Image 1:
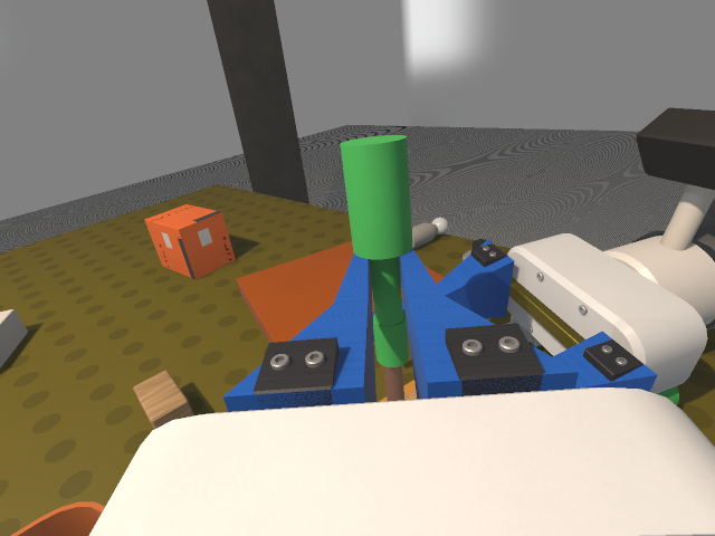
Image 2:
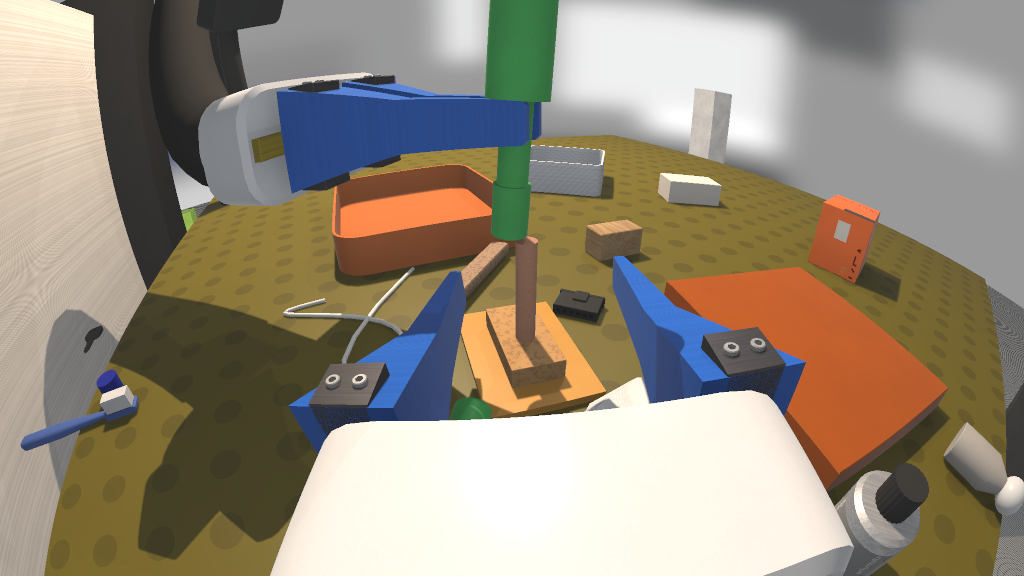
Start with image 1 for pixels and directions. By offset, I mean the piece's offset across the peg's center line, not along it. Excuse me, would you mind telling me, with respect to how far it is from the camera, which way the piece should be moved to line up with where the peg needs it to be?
Farther from the camera

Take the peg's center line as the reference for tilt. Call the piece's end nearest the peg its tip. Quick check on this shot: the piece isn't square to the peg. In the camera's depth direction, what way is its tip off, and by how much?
Toward the camera, 4°

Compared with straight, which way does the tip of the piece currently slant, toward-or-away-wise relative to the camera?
Toward the camera
